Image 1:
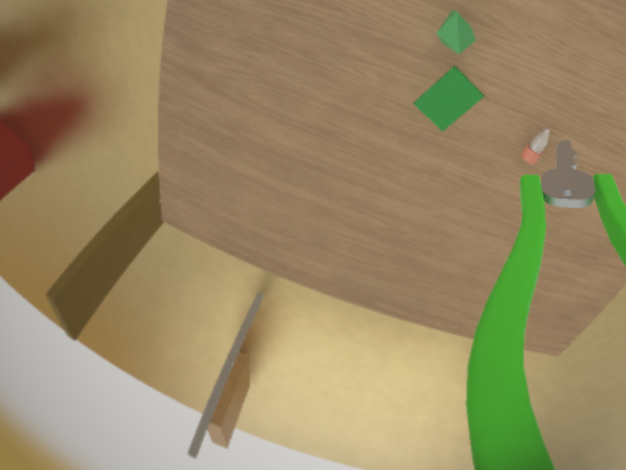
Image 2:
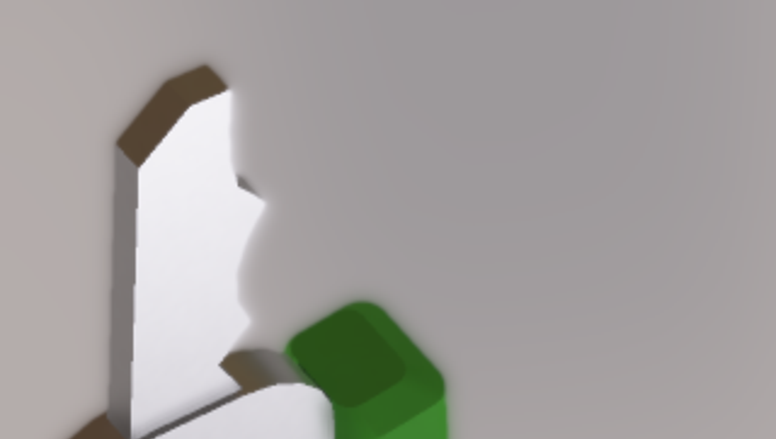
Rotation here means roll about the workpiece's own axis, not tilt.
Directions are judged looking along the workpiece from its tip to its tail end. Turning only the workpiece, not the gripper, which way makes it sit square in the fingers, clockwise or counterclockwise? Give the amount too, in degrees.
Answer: 0°

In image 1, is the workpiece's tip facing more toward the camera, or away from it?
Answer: away

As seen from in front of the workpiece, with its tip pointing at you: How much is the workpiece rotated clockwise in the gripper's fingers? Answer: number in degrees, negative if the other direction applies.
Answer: 0
